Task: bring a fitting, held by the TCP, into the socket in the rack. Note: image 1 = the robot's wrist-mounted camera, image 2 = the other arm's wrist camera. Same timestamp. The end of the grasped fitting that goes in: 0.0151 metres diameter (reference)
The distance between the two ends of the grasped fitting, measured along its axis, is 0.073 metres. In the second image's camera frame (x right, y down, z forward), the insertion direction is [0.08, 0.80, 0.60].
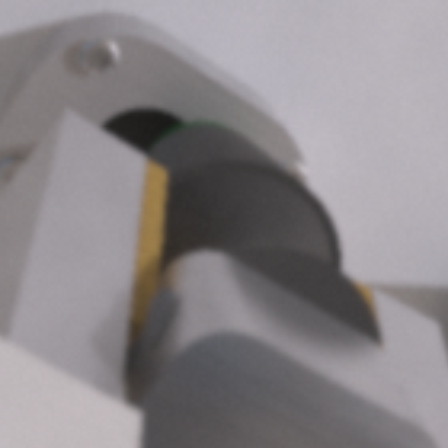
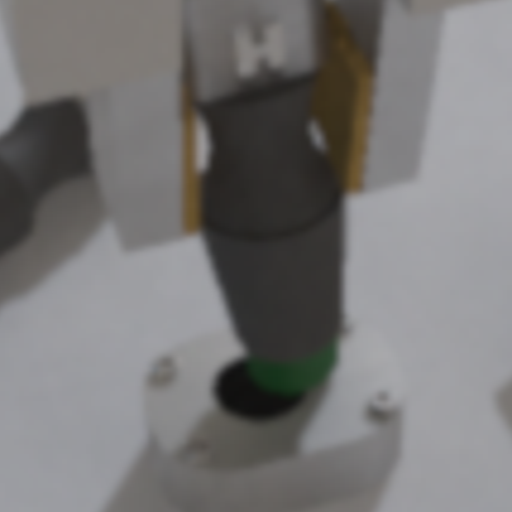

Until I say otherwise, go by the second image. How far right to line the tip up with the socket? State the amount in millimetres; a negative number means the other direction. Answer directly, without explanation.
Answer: -5.7

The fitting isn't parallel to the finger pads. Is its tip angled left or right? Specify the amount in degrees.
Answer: 4° right

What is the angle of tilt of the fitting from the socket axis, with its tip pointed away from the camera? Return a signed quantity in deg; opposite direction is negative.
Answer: -1

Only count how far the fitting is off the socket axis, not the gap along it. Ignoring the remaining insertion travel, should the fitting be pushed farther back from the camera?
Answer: No.

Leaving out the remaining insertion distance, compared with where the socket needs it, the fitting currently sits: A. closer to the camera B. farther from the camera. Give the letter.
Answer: B

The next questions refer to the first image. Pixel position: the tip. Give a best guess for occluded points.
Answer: [199, 174]

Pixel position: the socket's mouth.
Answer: [144, 163]

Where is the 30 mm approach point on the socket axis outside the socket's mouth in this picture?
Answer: [166, 256]

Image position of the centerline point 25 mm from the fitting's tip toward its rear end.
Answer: [218, 237]

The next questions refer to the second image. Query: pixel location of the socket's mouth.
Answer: [259, 386]

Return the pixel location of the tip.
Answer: [294, 360]

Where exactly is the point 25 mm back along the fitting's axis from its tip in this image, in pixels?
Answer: [276, 241]

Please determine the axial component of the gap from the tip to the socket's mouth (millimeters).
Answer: 0.7

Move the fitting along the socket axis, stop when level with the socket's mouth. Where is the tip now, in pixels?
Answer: [294, 363]

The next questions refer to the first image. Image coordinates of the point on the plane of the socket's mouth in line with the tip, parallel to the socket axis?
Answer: [199, 172]
